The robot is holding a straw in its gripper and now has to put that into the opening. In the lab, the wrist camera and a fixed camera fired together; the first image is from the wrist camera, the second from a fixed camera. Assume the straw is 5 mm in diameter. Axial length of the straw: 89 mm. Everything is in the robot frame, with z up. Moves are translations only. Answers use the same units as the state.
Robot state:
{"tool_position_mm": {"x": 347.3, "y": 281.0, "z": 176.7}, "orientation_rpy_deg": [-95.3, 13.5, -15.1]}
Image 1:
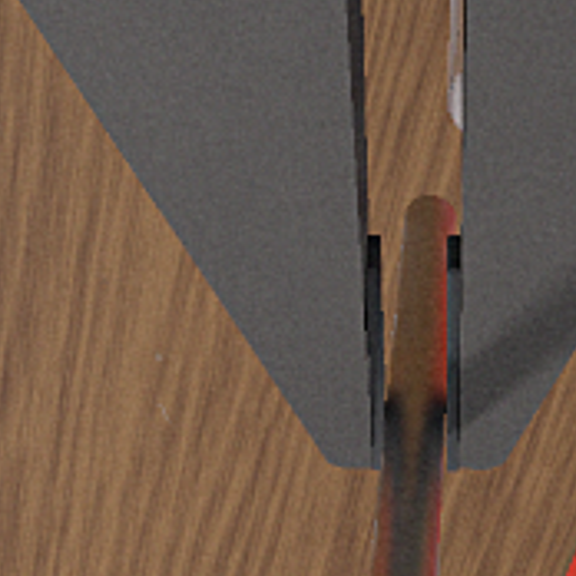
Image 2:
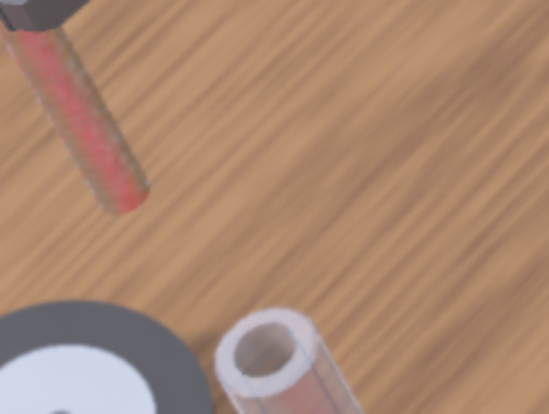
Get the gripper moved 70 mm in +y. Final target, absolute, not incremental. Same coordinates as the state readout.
{"x": 347.3, "y": 351.0, "z": 176.7}
